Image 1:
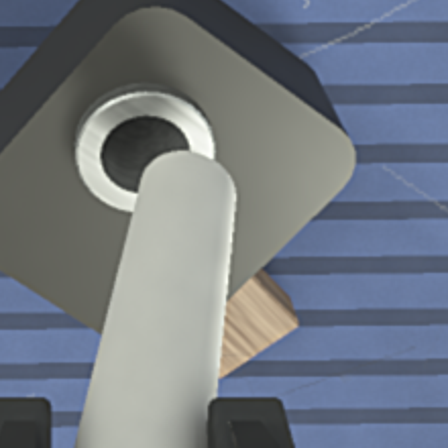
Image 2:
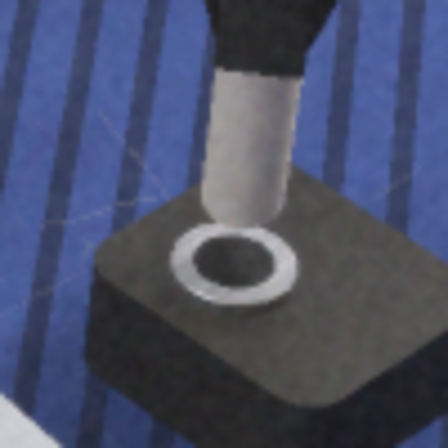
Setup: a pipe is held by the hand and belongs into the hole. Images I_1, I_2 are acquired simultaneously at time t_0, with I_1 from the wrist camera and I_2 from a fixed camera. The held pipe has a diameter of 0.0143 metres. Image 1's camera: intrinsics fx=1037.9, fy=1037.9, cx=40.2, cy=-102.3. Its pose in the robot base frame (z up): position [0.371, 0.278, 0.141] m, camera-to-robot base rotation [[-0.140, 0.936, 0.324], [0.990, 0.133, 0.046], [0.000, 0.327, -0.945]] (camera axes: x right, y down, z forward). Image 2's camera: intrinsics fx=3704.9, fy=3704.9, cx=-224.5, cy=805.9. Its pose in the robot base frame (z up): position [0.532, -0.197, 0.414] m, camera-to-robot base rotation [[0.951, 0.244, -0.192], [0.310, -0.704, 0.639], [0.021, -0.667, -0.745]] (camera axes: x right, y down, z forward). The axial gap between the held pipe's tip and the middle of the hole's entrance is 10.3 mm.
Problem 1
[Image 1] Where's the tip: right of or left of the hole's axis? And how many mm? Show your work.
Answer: Tip at (187, 192), hole at (145, 155)
Gap along the axis ≈ 10.3 mm
Pushed straight in, it lands at (179, 154)
Its miss has a component of 33.0 px right
Scale that way ≈ 6.27 px/mm
Offset = 33.0 / 6.27 = 5.3 mm
So: Right, 5.3 mm
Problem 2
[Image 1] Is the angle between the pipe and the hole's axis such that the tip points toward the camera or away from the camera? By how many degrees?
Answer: Away, 3 deg
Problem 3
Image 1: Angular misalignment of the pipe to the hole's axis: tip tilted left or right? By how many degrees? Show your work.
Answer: Tip at (187, 192)
30 mm back along its center line: (163, 331)
If it were straight, that would be at (220, 337)
The difference has a component of 54.4 px left
At about 8.12 px/mm, that's 54.4 / 8.12 = 6.7 mm
Its back end leans asin(6.7 / 30) = 13° that way, so its tip points right
So: Right, 13 deg
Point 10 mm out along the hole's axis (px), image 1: (151, 192)
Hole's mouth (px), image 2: (234, 261)
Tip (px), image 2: (242, 195)
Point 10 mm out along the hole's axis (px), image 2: (240, 216)
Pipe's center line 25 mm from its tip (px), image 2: (255, 102)
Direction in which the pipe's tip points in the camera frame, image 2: [0.03, 0.48, 0.88]
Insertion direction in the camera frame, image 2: [-0.02, 0.67, 0.74]
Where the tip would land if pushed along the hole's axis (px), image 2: (236, 242)
